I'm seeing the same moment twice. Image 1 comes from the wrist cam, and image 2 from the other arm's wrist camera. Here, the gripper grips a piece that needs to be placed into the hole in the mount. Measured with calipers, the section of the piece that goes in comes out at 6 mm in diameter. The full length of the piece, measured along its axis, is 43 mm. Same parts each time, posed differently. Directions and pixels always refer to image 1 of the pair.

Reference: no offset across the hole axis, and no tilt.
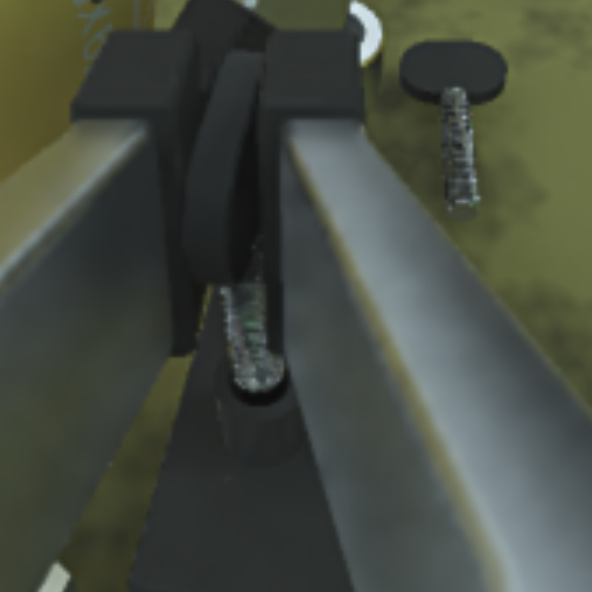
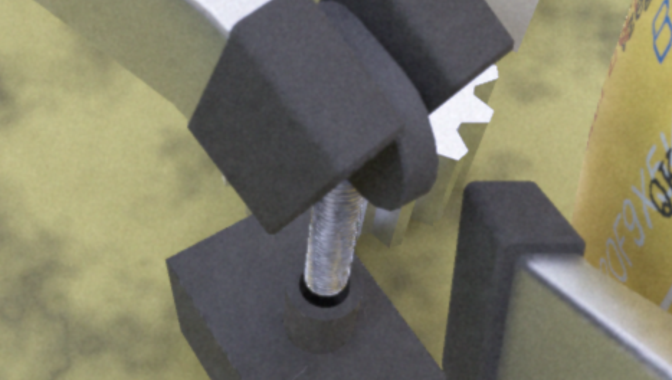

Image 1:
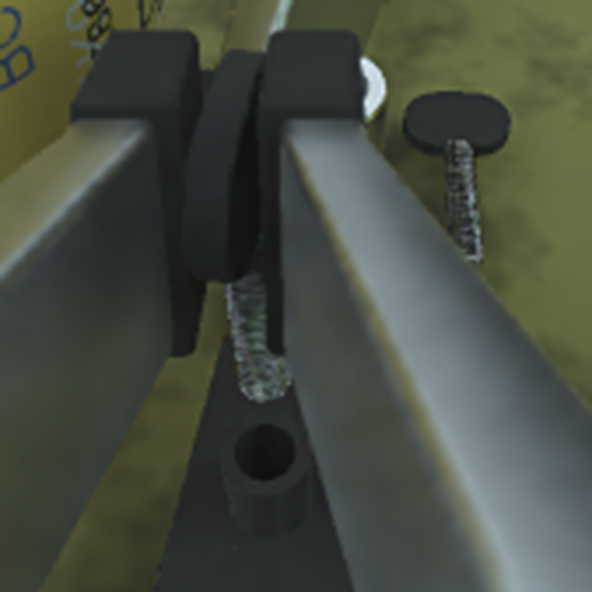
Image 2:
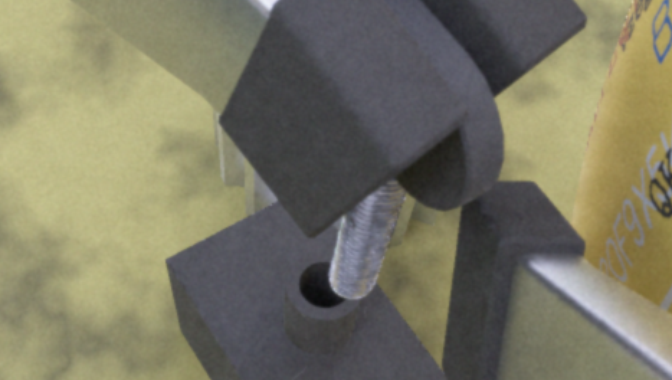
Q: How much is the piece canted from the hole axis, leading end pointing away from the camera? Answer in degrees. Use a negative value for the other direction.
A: -1

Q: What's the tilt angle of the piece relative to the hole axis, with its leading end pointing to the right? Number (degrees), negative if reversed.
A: 1
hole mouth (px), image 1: [265, 451]
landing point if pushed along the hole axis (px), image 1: [270, 416]
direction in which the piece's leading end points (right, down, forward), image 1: [0.02, 0.66, 0.75]

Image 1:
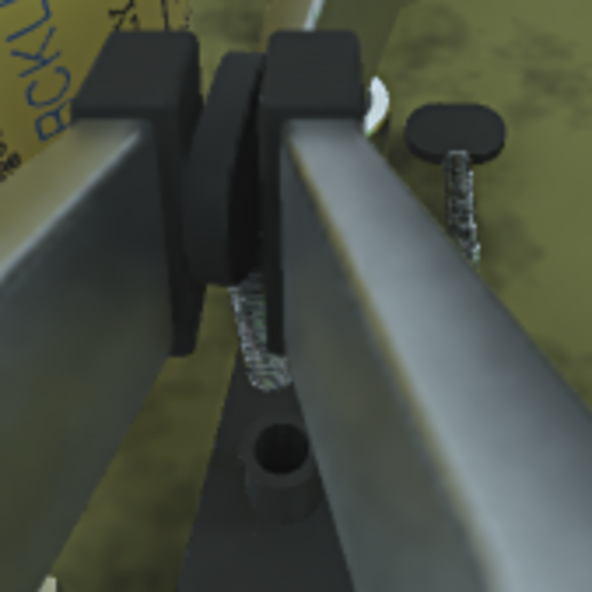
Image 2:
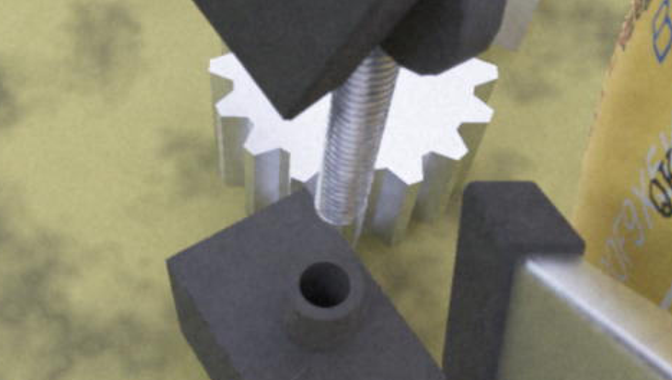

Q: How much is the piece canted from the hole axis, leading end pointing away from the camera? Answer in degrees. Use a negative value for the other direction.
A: 0

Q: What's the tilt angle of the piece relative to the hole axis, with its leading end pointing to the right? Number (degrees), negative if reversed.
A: 2
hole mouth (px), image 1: [281, 448]
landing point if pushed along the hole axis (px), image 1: [281, 447]
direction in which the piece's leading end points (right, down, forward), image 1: [0.04, 0.62, 0.78]

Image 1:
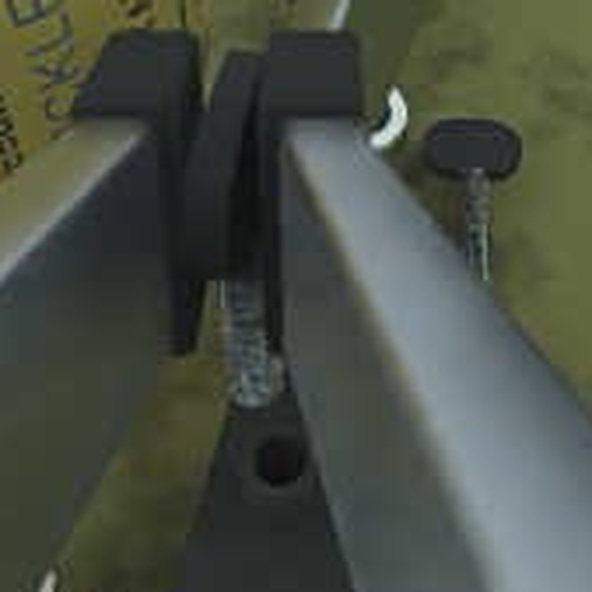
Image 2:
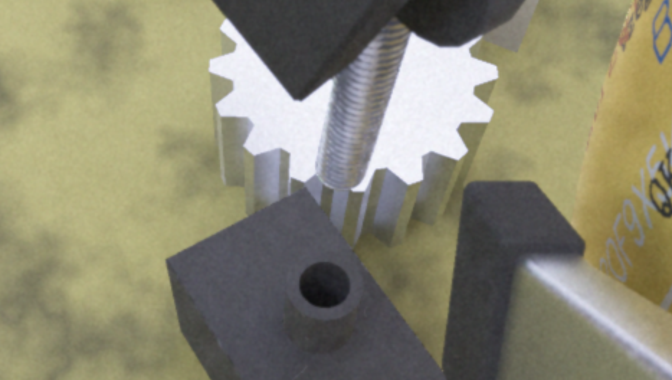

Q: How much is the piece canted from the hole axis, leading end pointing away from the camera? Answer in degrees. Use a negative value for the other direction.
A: -4

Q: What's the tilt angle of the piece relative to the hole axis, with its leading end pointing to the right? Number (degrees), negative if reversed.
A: -1
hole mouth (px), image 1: [279, 460]
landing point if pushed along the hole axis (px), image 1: [266, 472]
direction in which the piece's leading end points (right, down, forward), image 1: [-0.01, 0.68, 0.74]

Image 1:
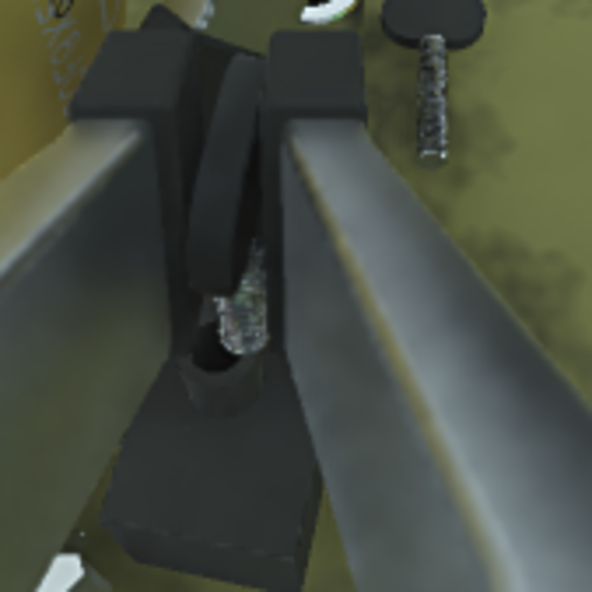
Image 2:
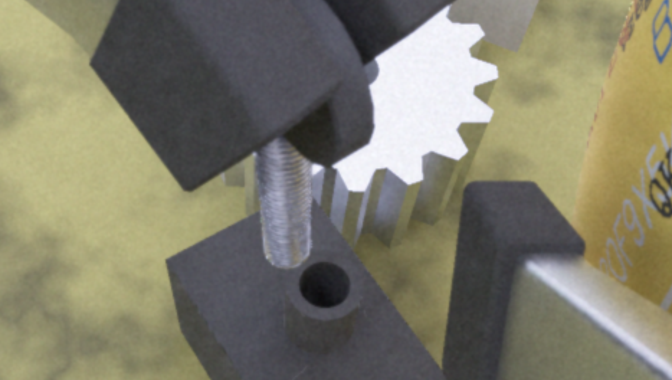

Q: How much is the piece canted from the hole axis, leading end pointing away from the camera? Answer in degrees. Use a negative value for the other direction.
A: 1

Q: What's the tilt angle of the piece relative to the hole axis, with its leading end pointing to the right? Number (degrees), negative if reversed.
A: -3
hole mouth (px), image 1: [216, 346]
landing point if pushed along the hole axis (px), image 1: [252, 369]
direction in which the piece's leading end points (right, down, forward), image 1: [-0.05, 0.50, 0.87]
